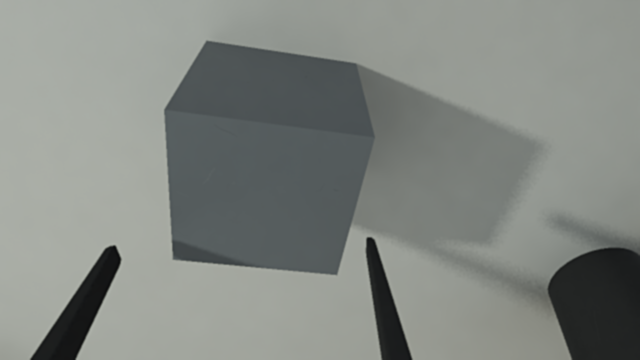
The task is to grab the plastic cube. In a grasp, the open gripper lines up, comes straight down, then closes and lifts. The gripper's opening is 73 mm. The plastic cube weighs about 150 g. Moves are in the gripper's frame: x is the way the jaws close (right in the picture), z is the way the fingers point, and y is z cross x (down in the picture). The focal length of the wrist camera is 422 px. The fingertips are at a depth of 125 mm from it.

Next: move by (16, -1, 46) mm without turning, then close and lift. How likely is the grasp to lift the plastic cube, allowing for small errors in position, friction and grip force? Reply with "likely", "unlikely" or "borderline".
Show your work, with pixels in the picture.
Open fingertips: (203, 162) and (394, 156)
Their height above the table: 18 mm
Way in: a finger hits the plastic cube at (177, 219).
Answer: unlikely

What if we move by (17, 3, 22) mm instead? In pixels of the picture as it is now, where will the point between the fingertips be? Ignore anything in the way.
(302, 205)

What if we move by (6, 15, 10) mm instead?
(269, 258)

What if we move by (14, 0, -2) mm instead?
(289, 253)
